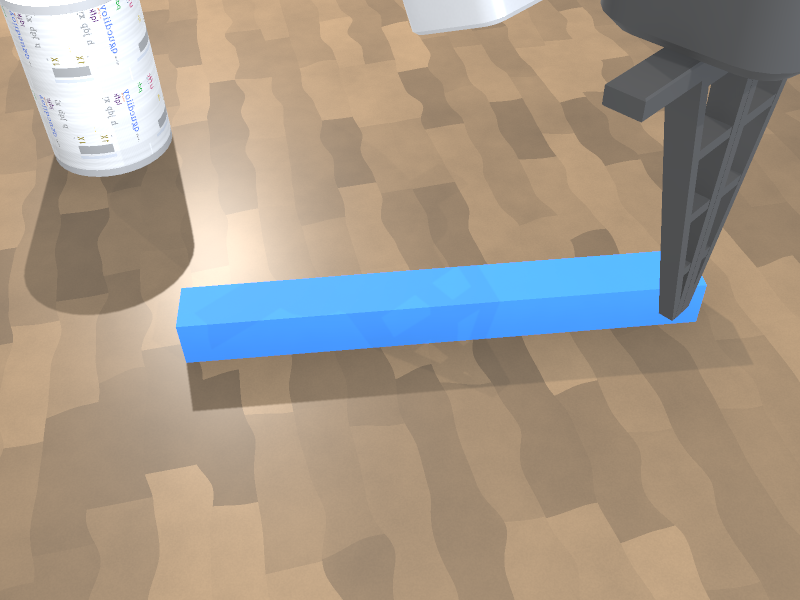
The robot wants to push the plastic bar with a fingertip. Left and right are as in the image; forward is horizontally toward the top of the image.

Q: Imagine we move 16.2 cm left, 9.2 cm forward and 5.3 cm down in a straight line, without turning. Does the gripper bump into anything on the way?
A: No
